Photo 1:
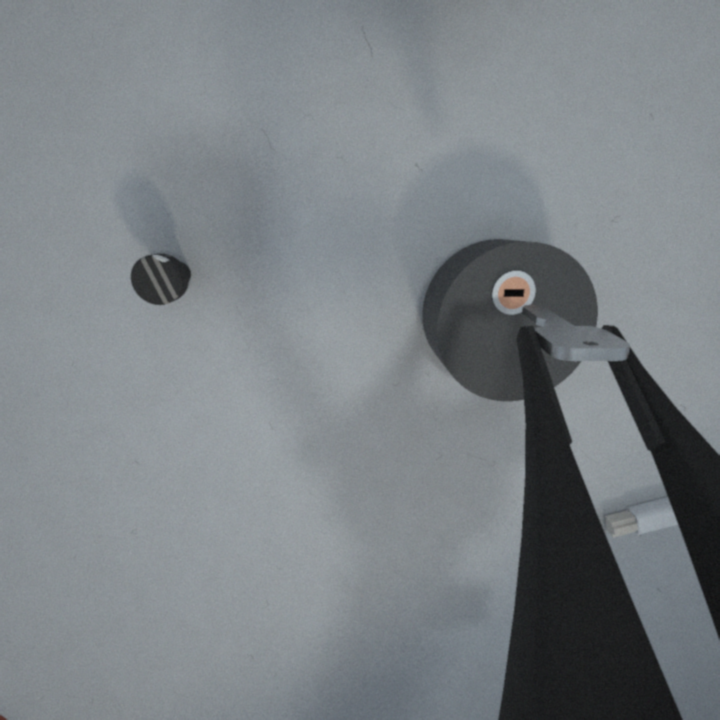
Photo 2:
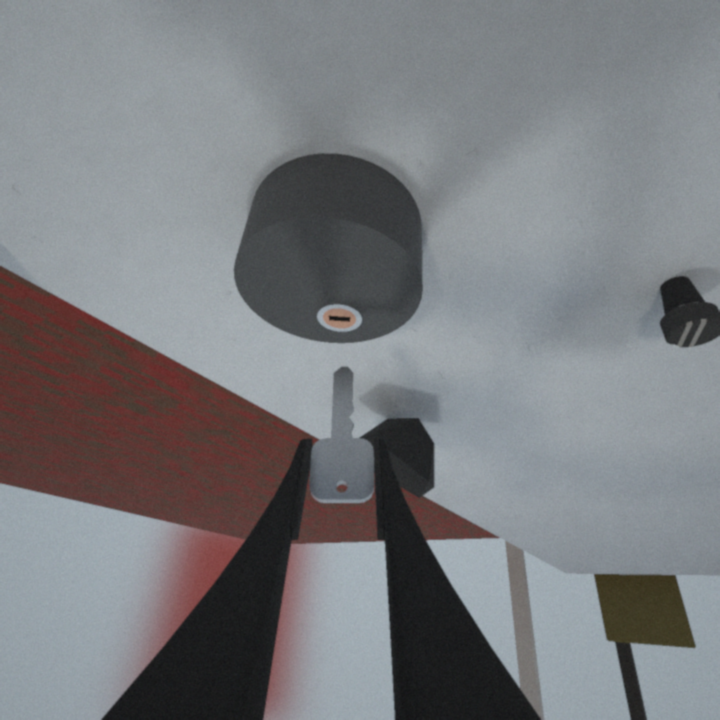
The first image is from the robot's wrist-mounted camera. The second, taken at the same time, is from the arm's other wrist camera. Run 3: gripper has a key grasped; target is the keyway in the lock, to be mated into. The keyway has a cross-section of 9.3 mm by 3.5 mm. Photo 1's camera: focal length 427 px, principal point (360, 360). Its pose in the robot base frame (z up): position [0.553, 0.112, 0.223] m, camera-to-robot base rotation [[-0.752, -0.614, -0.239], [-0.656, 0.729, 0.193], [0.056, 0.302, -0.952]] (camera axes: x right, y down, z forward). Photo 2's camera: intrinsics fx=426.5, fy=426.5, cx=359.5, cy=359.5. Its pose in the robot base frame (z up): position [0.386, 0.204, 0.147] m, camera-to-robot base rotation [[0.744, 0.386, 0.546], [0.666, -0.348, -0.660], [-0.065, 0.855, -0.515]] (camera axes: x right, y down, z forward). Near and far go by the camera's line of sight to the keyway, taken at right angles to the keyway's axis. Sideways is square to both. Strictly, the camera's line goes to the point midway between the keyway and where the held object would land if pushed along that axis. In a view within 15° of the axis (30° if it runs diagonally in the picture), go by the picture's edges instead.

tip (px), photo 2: (344, 368)
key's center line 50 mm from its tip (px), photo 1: (592, 351)
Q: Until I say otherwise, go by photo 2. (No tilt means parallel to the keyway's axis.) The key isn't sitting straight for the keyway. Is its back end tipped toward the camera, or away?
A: Toward
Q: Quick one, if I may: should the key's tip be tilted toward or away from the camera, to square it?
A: Toward
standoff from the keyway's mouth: 25.8 mm
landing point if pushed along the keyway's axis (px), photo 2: (349, 316)
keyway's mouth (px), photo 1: (514, 293)
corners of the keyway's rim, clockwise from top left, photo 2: (328, 315), (350, 316), (350, 321), (328, 320)
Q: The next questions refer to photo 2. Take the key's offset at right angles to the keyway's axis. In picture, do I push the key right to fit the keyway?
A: No
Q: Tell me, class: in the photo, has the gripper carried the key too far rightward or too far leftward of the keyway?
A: It has carried it too far rightward.
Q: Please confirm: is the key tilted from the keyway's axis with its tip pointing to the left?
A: yes
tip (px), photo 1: (528, 308)
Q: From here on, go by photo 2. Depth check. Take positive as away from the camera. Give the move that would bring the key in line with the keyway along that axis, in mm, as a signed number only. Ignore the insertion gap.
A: +2.3
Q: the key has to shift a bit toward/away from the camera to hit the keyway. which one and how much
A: away, 2.3 mm
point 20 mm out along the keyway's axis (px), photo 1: (533, 300)
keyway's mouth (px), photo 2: (339, 318)
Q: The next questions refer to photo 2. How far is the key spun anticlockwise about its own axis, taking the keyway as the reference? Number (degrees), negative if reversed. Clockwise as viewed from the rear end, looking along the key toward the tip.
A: 1.7
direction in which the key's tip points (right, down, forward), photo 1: [0.01, -0.36, 0.93]
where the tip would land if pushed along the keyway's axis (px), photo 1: (503, 297)
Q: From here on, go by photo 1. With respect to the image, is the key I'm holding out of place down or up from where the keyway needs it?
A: down
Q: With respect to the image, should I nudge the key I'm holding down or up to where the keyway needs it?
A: up
